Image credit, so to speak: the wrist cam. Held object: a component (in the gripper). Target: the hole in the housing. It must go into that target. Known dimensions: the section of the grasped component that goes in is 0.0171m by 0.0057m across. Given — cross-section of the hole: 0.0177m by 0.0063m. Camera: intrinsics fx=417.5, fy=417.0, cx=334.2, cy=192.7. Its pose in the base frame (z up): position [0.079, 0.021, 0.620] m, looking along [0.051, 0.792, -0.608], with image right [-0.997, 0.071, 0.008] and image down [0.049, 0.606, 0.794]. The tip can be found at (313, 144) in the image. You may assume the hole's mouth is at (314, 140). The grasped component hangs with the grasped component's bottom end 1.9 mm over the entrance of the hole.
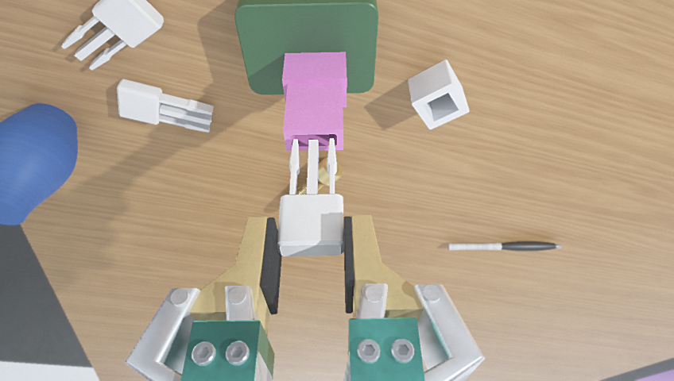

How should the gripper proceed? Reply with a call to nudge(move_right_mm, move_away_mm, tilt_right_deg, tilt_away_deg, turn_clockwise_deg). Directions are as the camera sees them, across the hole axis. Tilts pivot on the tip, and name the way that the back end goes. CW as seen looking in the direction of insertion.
nudge(0.0, 0.0, 0, 0, 0)

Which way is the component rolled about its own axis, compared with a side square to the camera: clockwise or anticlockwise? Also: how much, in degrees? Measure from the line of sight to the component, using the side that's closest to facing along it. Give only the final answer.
anticlockwise, 4 degrees

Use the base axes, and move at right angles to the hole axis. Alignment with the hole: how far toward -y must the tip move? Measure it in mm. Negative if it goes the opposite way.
0

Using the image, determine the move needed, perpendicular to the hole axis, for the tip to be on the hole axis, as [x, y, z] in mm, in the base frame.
[0.0, 0.0, 0.0]

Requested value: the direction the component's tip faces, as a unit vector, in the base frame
[0.00, 0.00, -1.00]

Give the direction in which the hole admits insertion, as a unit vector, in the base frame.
[0.00, 0.00, -1.00]
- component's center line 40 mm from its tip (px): (311, 233)
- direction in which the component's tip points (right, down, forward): [-0.01, -0.79, 0.61]
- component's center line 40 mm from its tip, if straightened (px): (311, 233)
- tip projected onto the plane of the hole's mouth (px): (314, 140)
